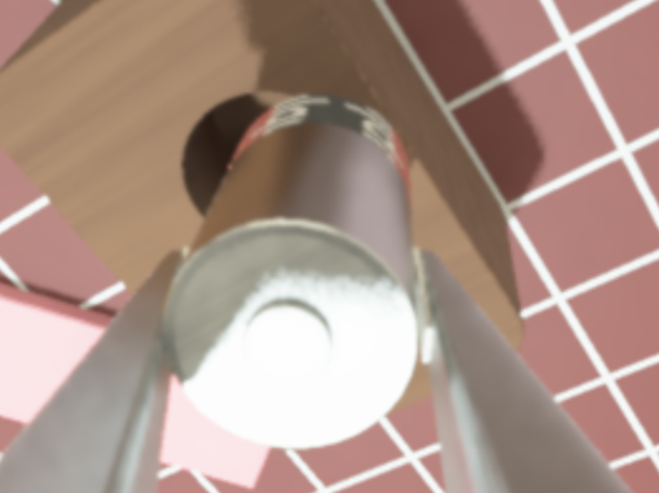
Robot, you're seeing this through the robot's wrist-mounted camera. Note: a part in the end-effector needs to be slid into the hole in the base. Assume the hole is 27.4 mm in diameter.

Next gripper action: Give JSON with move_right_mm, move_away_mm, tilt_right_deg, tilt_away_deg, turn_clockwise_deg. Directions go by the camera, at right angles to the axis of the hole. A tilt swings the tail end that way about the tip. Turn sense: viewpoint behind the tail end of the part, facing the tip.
{"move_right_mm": -8.1, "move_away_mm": 5.0, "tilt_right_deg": 2, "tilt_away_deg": 9, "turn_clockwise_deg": 0}
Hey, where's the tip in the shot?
[321, 181]
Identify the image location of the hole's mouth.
[268, 174]
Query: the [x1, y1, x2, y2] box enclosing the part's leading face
[234, 94, 409, 261]
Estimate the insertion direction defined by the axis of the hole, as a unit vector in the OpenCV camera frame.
[0.09, -0.57, 0.82]
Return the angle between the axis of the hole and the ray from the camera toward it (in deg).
28°
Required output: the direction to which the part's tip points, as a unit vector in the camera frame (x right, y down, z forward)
[0.09, -0.43, 0.90]
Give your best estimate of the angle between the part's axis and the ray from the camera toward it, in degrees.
19°
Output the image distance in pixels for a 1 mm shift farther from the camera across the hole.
5.7
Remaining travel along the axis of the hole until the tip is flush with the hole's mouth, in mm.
8.1 mm
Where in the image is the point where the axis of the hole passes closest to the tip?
[261, 199]
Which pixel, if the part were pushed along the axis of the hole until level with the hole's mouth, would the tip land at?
[325, 156]
